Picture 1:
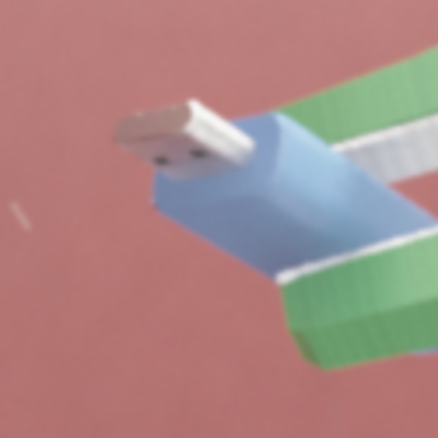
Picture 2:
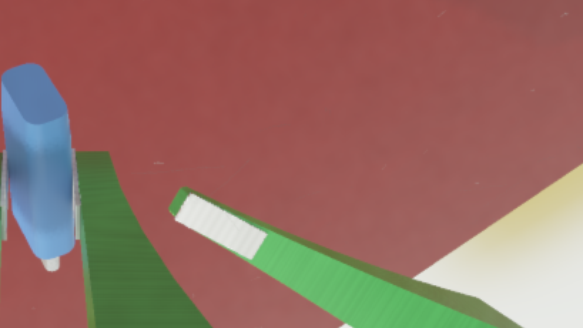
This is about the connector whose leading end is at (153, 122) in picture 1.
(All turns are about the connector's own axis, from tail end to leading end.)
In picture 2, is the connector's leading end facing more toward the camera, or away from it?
Away
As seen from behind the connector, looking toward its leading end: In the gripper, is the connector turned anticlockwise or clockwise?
Anticlockwise
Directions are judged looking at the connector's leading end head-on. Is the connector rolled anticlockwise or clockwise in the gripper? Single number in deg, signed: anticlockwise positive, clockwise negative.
-23
